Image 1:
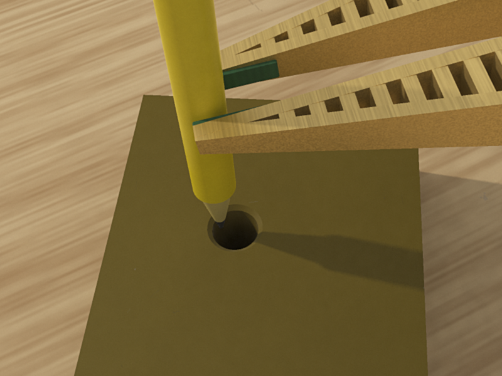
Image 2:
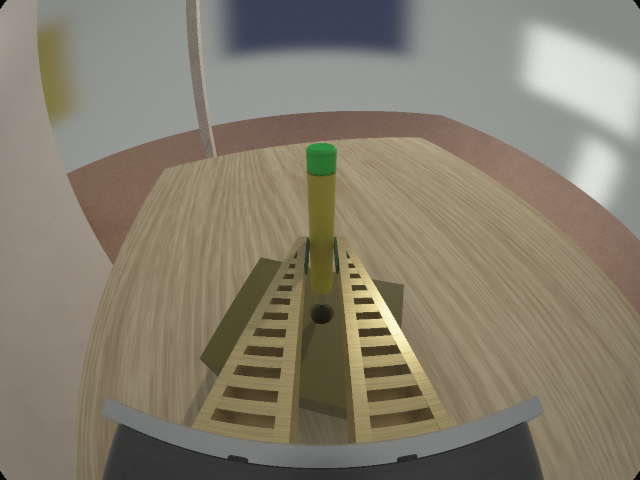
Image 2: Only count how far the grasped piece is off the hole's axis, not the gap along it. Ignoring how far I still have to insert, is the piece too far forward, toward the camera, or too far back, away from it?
It's too far back.
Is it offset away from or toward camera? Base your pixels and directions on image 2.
Away
